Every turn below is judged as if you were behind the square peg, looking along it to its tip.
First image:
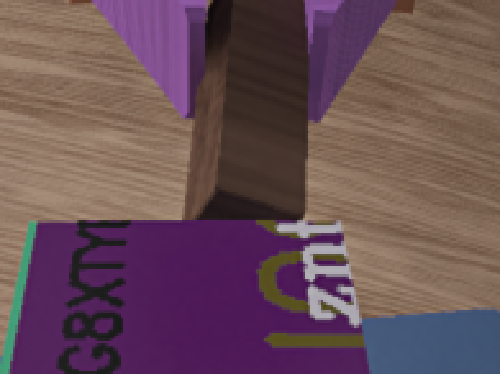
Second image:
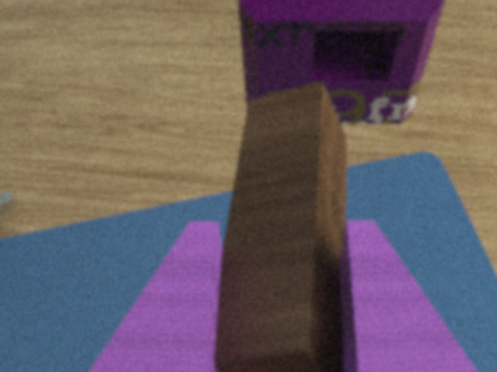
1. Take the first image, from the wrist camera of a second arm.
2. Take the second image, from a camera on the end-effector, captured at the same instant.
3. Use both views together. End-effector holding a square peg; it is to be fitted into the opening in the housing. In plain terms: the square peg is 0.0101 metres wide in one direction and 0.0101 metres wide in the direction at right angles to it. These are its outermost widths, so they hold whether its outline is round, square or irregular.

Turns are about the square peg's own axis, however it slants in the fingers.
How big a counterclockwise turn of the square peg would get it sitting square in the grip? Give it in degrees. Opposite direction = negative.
-21

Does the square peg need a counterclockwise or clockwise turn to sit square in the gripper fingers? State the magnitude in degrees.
clockwise, 21°
